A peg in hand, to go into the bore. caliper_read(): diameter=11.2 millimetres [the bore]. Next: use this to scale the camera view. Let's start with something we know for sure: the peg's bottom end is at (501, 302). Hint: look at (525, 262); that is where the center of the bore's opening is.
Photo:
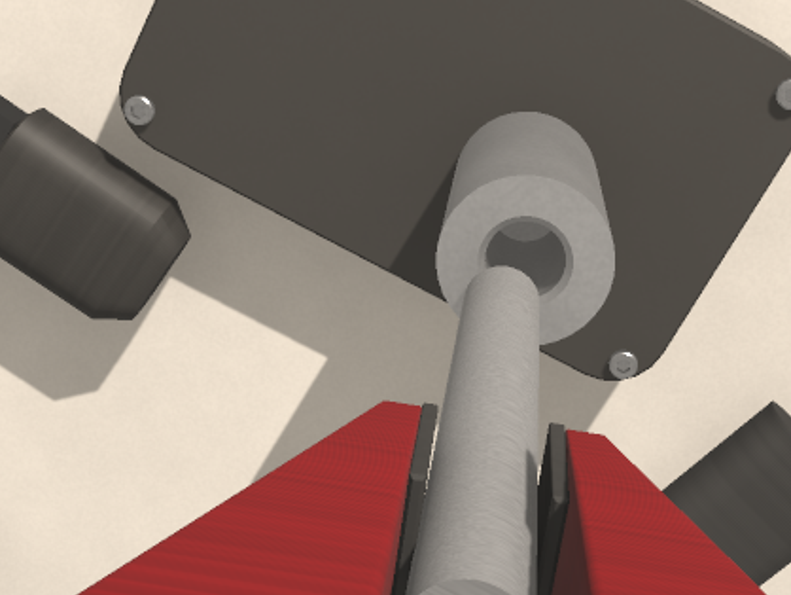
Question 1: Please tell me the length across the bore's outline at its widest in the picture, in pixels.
81 px
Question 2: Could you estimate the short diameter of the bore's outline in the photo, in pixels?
77 px
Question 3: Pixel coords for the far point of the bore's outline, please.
(523, 301)
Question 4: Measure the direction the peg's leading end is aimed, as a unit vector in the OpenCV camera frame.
[0.07, -0.28, 0.96]
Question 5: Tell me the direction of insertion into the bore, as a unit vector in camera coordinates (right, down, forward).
[0.06, -0.30, 0.95]
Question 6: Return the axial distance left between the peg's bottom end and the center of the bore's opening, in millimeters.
1.3 mm
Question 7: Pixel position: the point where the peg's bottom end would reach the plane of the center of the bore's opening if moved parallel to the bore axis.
(501, 299)
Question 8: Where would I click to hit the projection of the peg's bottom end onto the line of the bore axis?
(525, 265)
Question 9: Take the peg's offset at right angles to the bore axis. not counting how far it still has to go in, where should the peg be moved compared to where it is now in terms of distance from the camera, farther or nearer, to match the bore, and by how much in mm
nearer, 5.5 mm
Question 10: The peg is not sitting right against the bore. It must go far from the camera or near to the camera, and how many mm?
Near to the camera, by 5.5 mm.
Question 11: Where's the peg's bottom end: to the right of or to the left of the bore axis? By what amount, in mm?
Left, 3.0 mm
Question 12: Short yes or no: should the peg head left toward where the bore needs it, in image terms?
No
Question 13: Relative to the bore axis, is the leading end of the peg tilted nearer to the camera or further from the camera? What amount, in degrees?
Further, 1 degree
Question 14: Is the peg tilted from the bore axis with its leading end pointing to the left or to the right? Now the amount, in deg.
Right, 1 degree
